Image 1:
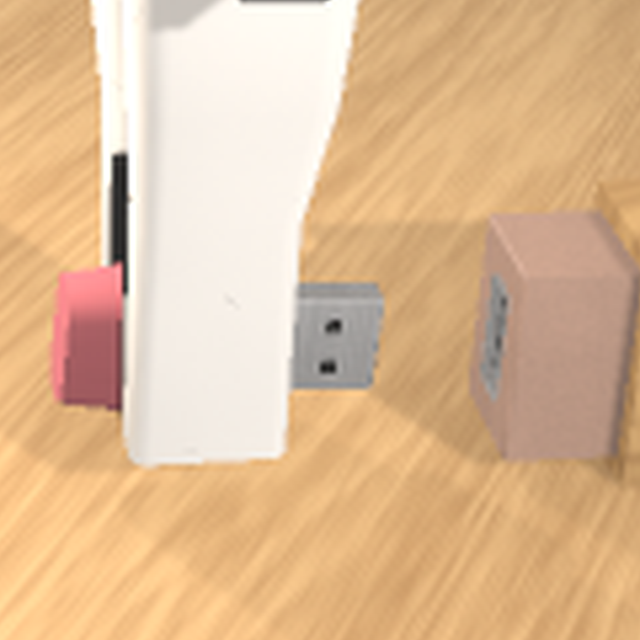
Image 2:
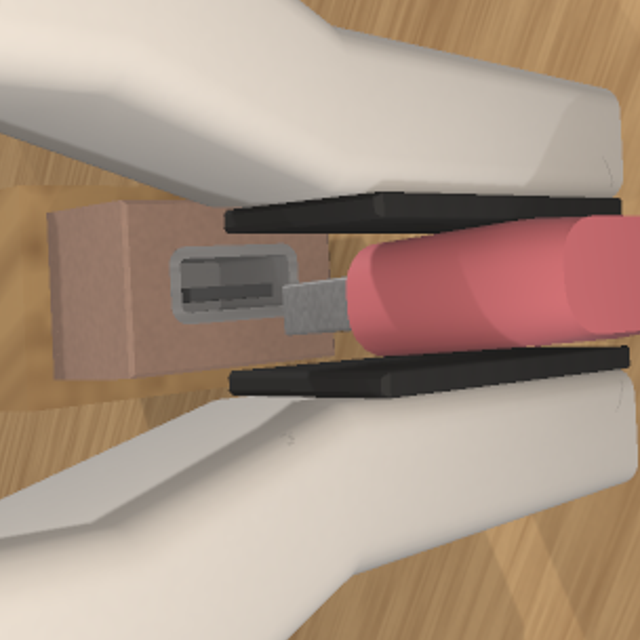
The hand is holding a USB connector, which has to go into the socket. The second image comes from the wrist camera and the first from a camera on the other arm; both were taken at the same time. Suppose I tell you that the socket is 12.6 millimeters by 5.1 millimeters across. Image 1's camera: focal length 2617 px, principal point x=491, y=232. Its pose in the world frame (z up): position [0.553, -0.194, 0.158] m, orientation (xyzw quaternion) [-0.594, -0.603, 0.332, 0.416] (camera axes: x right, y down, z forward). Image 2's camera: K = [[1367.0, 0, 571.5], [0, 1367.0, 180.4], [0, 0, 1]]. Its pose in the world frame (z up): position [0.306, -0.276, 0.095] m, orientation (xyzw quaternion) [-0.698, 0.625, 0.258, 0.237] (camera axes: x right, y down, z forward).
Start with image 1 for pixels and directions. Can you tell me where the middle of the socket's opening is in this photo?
x=495, y=336

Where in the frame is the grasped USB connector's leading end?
x=374, y=336

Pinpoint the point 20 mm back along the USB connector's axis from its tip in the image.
x=205, y=337

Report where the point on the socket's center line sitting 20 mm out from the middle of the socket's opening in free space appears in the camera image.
x=327, y=342

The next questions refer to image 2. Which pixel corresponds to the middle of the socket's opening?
x=236, y=282

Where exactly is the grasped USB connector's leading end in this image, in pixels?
x=336, y=307

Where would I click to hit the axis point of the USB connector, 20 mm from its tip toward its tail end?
x=482, y=290

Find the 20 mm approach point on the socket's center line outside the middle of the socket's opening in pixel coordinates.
x=369, y=270

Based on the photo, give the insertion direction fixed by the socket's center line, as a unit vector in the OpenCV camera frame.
[-0.75, 0.10, 0.65]

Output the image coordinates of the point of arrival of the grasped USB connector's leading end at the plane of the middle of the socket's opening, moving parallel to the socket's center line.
x=248, y=313

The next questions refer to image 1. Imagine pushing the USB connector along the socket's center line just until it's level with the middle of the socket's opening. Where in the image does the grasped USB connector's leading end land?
x=487, y=332

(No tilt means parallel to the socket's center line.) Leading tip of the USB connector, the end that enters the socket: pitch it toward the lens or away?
Toward the lens

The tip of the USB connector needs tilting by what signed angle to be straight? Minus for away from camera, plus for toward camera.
+3°

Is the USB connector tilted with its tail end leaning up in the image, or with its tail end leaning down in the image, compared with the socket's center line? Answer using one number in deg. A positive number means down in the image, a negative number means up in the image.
-1

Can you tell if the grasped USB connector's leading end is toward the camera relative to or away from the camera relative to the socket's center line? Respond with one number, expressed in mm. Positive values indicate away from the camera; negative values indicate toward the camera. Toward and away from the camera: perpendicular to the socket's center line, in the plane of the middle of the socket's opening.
3

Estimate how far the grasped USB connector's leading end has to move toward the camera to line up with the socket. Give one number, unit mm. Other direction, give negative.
3

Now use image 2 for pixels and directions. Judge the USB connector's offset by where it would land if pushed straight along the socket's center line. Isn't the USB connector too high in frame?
No

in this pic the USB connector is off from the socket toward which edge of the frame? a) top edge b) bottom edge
b
